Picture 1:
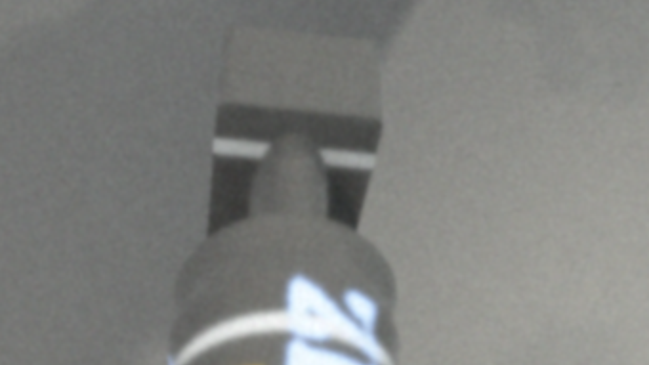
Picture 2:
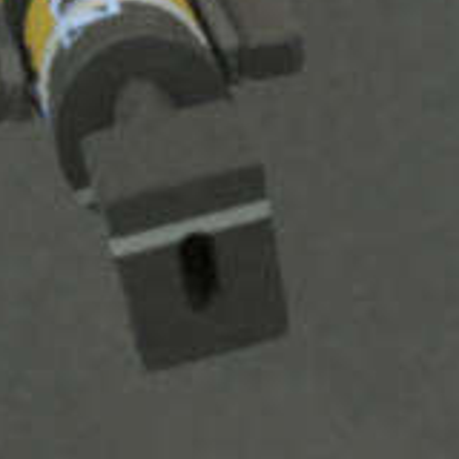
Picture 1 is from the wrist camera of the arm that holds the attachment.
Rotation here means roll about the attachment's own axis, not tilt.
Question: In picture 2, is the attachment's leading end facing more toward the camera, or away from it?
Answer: Toward
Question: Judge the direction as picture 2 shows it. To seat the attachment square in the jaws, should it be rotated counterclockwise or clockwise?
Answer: Clockwise
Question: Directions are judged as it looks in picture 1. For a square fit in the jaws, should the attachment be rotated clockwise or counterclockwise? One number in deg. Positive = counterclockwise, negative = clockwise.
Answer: 5
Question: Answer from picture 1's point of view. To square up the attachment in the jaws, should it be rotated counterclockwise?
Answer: Yes
